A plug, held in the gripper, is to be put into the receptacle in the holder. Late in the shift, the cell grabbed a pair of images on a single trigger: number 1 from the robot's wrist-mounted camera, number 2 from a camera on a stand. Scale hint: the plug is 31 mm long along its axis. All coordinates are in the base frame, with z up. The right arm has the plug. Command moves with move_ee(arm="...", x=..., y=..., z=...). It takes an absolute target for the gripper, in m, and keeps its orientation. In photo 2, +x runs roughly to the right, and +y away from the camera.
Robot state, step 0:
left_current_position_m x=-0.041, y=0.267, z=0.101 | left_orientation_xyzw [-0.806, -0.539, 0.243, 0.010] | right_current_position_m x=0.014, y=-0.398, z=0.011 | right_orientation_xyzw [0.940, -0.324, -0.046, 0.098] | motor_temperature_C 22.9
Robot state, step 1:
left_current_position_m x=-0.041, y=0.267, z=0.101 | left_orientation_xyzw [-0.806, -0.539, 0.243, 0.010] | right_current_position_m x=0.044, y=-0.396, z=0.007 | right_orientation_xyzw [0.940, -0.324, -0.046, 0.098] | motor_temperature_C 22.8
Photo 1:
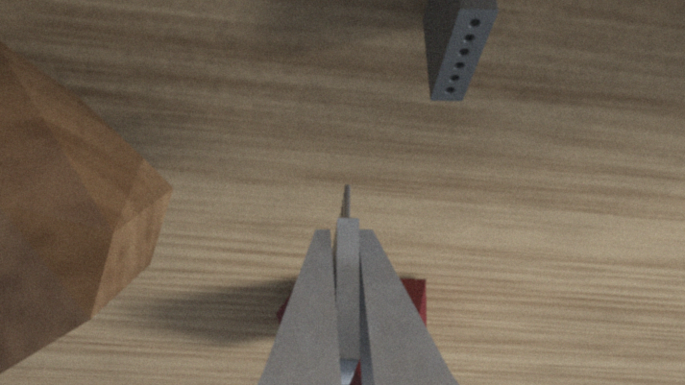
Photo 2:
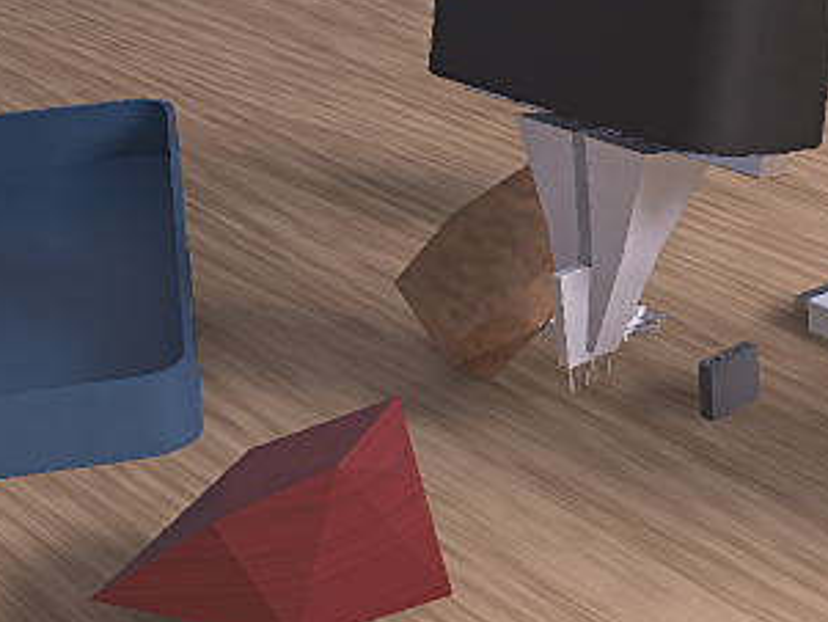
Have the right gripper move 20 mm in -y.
move_ee(arm="right", x=0.044, y=-0.416, z=0.007)
